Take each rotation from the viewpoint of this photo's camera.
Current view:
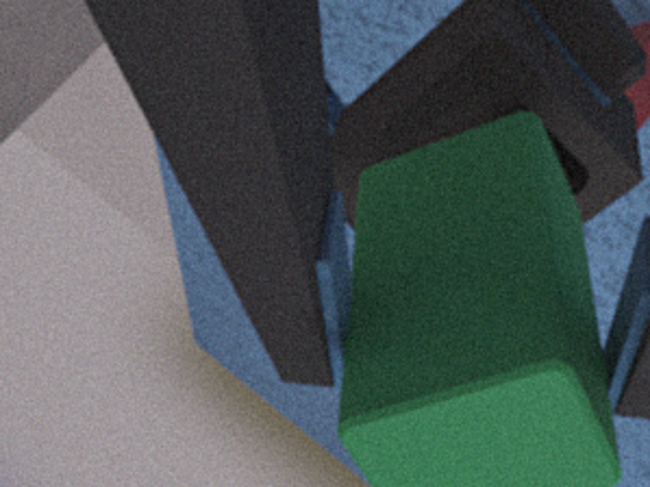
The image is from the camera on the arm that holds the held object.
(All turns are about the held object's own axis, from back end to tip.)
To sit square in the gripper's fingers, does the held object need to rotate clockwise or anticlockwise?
Clockwise
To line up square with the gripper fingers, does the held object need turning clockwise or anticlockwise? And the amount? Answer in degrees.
25.5 deg clockwise
